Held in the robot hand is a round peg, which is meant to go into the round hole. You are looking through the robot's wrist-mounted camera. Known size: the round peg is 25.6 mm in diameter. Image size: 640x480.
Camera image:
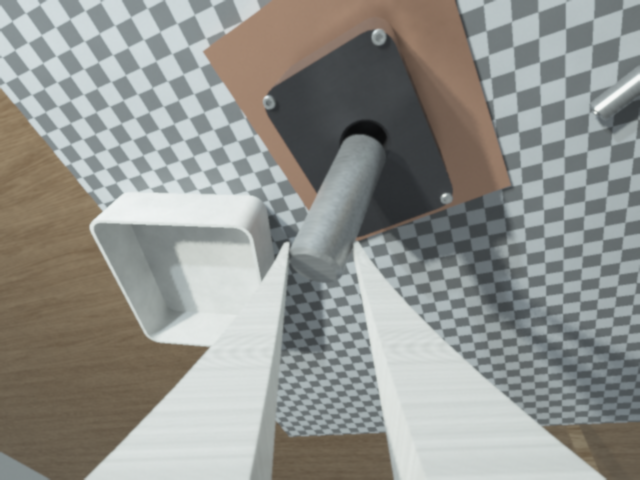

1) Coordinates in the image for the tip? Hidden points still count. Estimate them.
[364, 152]
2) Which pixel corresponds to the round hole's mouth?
[364, 145]
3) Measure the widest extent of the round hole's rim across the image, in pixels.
46
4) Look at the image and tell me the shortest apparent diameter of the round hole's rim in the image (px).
43
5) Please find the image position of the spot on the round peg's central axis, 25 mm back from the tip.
[350, 182]
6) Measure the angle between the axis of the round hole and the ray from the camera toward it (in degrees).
23
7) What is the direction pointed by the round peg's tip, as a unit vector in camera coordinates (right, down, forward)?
[0.34, -0.77, 0.54]
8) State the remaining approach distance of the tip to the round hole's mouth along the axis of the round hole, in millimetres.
5.7 mm
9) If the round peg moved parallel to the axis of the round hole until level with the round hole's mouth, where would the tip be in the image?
[364, 147]
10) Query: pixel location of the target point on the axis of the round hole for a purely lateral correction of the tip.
[364, 149]
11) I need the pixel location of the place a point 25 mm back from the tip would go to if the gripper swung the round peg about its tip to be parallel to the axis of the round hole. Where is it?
[362, 172]
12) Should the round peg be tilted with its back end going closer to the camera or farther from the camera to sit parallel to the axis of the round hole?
Closer
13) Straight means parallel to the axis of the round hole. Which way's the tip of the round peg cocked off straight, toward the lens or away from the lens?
Toward
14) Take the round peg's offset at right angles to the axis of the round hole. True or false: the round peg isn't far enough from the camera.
False
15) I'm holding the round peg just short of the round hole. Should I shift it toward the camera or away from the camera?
I should shift it toward the camera.
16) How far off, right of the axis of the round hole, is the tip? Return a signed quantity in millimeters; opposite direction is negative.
-0.2
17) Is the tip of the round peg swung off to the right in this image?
Yes.
